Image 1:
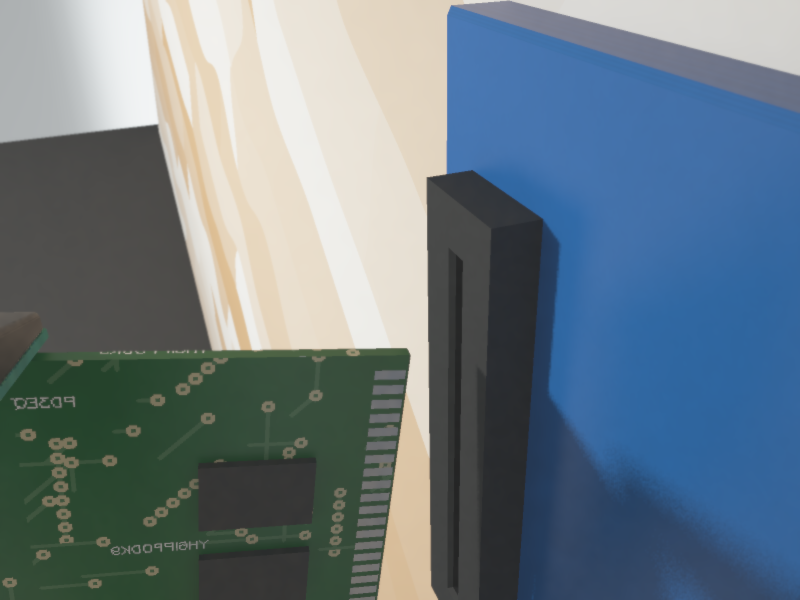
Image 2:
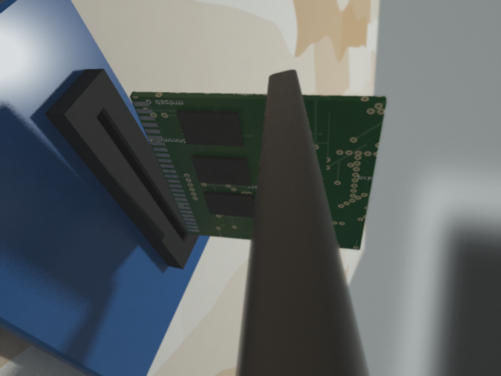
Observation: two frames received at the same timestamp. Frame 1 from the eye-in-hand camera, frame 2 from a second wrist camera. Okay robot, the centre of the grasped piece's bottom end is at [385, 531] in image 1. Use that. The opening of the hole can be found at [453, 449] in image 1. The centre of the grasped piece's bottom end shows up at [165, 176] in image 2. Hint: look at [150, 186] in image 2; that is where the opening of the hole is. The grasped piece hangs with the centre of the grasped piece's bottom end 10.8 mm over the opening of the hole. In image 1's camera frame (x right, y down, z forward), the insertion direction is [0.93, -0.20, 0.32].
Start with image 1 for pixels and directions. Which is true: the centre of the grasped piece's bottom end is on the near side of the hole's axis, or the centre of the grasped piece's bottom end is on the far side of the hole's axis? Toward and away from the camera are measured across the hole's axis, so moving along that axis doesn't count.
far side
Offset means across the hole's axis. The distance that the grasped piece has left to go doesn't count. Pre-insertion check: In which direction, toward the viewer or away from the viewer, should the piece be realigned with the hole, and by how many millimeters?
Toward the viewer, 4.3 mm
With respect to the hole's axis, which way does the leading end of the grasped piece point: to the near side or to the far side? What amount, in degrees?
1° to the near side
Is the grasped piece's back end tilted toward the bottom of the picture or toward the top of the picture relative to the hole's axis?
up
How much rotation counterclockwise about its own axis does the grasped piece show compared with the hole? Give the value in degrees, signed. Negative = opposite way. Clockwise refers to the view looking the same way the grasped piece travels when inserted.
0
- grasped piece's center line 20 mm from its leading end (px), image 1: [227, 543]
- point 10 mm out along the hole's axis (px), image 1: [382, 469]
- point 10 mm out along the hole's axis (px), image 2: [179, 189]
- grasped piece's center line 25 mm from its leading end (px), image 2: [258, 182]
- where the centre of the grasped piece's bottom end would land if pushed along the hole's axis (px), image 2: [133, 173]
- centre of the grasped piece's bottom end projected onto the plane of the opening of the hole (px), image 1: [460, 508]
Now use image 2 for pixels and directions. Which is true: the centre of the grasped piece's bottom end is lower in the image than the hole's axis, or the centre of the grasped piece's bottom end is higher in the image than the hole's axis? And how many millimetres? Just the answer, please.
3.2 mm higher
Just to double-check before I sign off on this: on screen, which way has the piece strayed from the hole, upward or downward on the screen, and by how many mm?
Upward, 3.2 mm
